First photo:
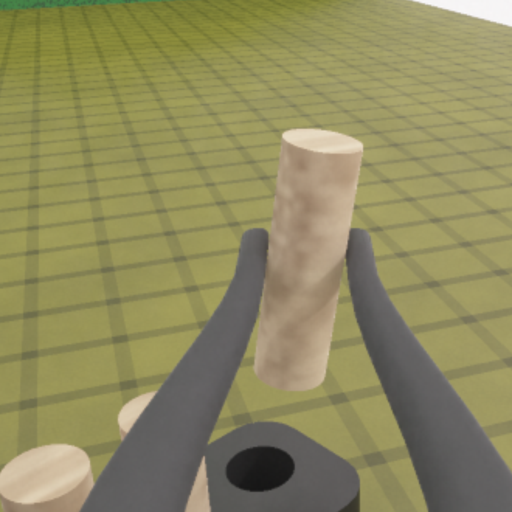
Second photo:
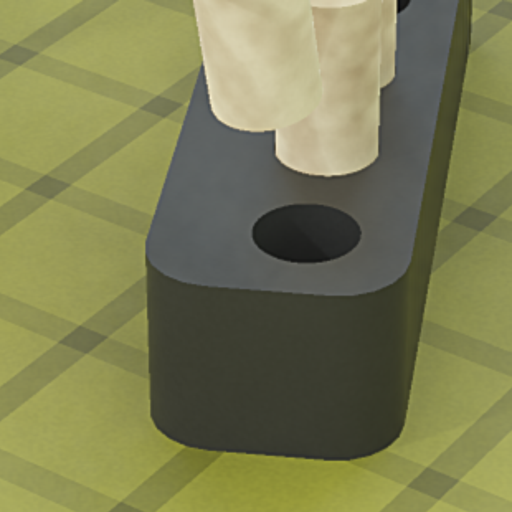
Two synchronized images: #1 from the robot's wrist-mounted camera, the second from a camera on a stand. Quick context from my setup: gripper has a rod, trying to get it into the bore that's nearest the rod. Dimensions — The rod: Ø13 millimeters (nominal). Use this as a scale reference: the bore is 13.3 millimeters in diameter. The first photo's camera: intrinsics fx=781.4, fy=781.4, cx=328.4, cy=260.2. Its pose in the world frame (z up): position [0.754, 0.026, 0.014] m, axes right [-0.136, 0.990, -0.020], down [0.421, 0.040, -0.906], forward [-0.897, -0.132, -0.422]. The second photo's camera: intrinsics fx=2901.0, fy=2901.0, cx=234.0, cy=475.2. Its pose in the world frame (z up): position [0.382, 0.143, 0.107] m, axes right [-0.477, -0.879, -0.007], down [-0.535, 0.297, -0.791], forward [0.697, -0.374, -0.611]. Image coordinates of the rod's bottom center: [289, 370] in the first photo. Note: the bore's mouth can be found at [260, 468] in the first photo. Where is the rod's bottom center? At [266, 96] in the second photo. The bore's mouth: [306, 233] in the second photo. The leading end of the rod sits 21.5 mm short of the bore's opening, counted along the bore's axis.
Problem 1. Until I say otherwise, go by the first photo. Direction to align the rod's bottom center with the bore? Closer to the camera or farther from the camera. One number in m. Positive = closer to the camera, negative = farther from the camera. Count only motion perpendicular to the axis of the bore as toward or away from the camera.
0.0000

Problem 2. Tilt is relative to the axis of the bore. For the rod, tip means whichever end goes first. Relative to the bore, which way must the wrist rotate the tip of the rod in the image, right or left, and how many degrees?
Right, 9 degrees

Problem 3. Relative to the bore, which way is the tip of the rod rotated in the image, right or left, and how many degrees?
Left, 9 degrees

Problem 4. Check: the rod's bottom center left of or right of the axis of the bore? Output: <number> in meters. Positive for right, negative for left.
0.0065

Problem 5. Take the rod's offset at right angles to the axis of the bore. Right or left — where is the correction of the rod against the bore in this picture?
Left

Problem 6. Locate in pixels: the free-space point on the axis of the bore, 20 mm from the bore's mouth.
[254, 380]

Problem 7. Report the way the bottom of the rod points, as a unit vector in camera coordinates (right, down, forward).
[-0.14, 0.90, 0.41]

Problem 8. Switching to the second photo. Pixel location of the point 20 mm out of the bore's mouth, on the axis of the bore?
[307, 88]

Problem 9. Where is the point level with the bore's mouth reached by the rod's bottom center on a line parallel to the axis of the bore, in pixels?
[266, 253]

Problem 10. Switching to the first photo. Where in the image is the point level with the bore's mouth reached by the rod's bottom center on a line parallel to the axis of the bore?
[294, 465]

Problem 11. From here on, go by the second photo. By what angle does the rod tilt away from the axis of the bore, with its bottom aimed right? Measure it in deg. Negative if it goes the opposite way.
7

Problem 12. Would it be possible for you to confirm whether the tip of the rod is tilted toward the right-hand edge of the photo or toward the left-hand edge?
It is tilted toward the right-hand edge.

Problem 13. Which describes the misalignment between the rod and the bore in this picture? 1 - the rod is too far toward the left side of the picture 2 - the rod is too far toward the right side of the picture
1

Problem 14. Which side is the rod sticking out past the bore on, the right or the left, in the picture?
left
